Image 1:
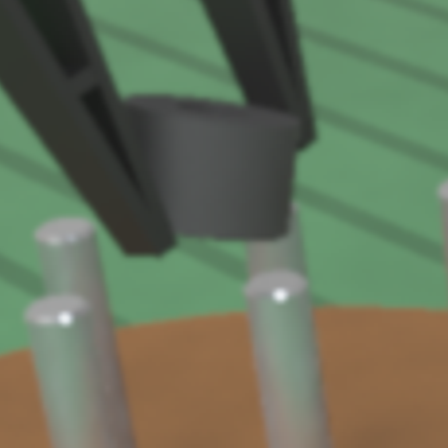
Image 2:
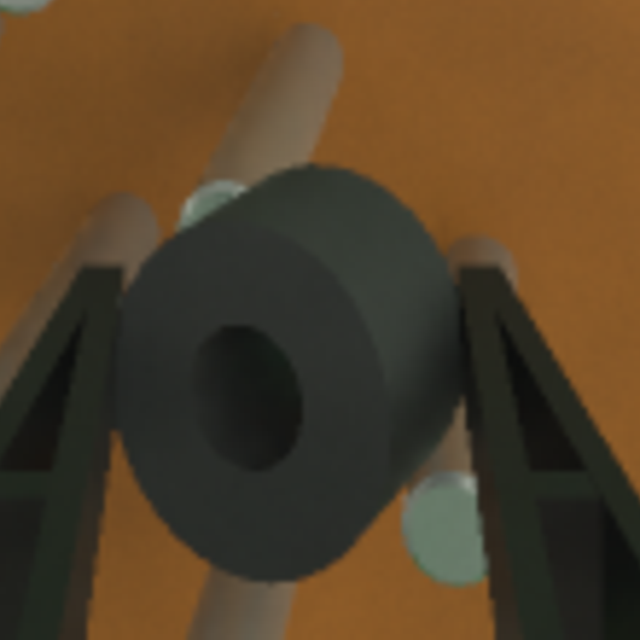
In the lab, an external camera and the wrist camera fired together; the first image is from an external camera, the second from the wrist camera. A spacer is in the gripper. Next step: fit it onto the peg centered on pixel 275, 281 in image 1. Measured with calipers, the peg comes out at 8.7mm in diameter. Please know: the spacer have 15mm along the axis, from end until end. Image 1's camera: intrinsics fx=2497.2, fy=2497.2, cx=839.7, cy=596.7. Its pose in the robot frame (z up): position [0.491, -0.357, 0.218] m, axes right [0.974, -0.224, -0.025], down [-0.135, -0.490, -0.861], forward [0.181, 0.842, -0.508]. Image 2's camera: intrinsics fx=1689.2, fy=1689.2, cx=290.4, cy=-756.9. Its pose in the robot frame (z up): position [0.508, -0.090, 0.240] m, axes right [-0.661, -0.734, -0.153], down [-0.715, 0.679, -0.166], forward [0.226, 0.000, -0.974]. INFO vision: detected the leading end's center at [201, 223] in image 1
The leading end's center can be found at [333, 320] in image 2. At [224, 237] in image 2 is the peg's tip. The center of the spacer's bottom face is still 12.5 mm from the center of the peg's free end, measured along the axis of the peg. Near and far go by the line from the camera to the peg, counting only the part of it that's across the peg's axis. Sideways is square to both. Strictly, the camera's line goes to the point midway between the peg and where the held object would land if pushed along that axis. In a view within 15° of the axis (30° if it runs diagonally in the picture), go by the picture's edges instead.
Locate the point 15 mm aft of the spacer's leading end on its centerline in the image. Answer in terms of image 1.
[212, 110]
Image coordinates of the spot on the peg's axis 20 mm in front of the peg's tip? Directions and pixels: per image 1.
[254, 144]
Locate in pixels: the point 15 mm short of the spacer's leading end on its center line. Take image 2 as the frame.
[245, 396]
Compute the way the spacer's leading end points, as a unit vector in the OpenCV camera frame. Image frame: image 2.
[0.44, 0.20, 0.87]
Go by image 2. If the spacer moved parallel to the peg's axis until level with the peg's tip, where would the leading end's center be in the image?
[352, 255]
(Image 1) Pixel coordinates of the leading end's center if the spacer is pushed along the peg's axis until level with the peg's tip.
[216, 310]
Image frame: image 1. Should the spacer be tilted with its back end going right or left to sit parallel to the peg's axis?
Left
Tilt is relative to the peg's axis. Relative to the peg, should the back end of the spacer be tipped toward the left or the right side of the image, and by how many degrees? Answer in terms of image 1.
Toward the left side, 14 degrees
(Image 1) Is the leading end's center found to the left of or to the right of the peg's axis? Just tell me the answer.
Left
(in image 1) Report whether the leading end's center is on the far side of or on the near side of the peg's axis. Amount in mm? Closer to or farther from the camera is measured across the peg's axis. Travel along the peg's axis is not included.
Near side, 7.5 mm
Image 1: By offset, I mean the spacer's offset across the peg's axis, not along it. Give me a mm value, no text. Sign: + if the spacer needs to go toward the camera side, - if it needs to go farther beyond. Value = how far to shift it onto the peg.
-7.5
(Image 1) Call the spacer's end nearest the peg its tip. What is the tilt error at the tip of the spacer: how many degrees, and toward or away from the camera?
11° toward the camera
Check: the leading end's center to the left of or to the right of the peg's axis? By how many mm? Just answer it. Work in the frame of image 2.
Right, 10.7 mm
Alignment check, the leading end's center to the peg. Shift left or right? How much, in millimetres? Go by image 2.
Left, 10.7 mm
